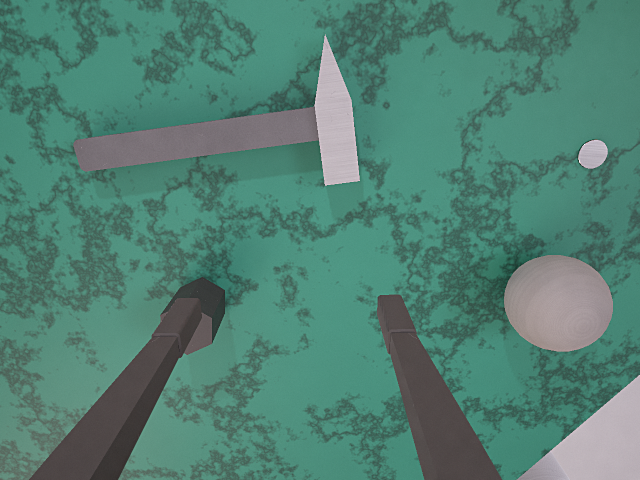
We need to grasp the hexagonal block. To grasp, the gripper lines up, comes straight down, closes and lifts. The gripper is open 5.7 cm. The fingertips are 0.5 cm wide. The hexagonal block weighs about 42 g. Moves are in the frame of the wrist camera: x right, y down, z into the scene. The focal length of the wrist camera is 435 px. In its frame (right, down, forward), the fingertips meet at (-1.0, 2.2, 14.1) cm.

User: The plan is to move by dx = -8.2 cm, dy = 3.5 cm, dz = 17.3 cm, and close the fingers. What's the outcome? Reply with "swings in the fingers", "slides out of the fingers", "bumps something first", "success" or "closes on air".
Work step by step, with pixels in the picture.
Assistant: Open fingertips: (152, 319) and (231, 317)
Their height above the table: 2.7 cm
Way in: clear.
The fingers overlap it by 1.8 cm from their tips.
Width at the pads: 3.4 cm
Once gripped, the pads press on it about 5° from head-on.
Weight: about 42 g
Center of mass: (195, 314), 0.1 cm horizontally from the middle of where it's gripped
The pads can hold that.
Answer: success

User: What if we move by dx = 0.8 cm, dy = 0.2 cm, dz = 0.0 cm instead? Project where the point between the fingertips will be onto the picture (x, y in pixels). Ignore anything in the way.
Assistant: (313, 313)

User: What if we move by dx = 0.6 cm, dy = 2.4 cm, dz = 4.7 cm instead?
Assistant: (309, 346)

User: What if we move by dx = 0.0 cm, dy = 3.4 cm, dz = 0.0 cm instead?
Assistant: (289, 412)

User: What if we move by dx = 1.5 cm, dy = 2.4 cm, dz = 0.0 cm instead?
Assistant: (334, 379)
